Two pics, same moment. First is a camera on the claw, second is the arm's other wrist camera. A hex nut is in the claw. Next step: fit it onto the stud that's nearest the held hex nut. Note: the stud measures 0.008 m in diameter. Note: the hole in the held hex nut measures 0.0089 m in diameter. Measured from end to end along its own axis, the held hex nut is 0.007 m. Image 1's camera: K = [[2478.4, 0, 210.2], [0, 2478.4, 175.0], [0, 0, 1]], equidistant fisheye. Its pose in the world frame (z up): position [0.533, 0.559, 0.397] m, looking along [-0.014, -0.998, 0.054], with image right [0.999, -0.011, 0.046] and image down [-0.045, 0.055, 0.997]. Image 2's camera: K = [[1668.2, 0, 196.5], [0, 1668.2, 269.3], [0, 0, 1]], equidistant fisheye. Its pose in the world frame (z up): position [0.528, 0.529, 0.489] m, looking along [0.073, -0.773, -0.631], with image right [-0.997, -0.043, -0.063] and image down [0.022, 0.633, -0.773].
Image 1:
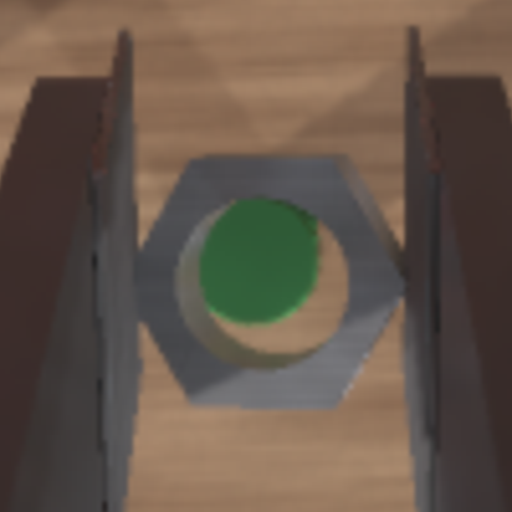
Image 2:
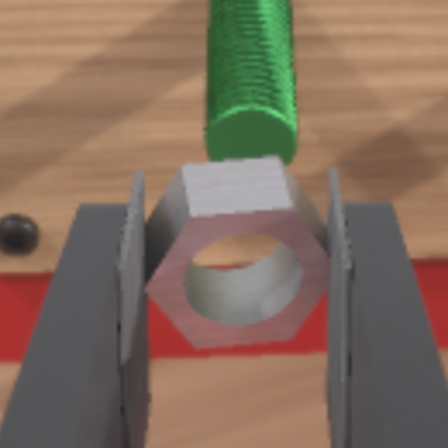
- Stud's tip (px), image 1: (252, 260)
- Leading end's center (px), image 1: (280, 271)
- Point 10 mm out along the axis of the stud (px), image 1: (249, 277)
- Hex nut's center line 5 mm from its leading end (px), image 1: (267, 281)
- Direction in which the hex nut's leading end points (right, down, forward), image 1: [0.17, -0.06, 0.98]
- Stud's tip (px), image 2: (251, 145)
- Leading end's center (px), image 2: (230, 225)
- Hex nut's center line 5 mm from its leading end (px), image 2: (239, 265)
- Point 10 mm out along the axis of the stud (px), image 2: (252, 219)
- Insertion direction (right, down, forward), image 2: [0.02, -0.63, 0.77]
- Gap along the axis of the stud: 10.3 mm
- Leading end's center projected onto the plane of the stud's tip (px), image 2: (231, 149)
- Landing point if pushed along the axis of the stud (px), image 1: (281, 254)
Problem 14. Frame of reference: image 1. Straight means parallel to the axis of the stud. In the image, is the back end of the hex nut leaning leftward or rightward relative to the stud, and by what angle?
Leftward, 8°
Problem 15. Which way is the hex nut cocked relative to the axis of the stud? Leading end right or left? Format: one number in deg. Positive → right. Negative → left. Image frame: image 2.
-8
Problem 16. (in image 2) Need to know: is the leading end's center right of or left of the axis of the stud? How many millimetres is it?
1.7 mm left
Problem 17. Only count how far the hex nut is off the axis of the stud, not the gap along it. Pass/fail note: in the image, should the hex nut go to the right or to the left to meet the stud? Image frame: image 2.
To the right
